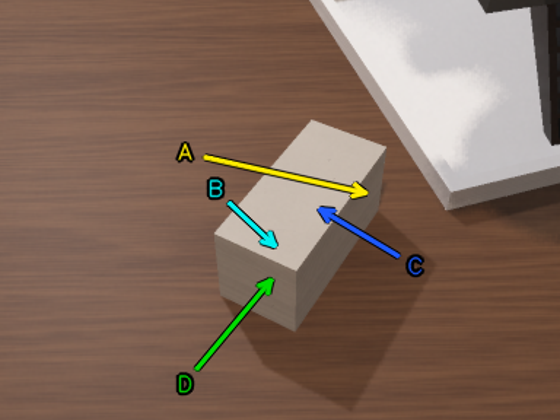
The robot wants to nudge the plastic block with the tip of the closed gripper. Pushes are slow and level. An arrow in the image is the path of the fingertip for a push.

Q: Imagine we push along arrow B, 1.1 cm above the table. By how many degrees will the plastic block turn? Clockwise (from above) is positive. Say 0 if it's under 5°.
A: -13
